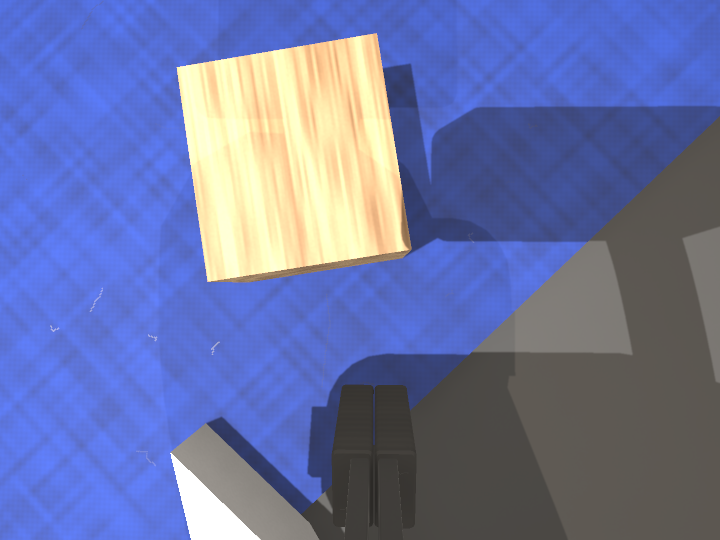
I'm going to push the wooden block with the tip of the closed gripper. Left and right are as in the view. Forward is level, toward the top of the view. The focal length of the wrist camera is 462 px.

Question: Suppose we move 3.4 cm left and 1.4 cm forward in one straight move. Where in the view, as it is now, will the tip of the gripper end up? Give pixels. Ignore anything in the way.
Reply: (248, 363)

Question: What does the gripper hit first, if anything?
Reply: Nothing
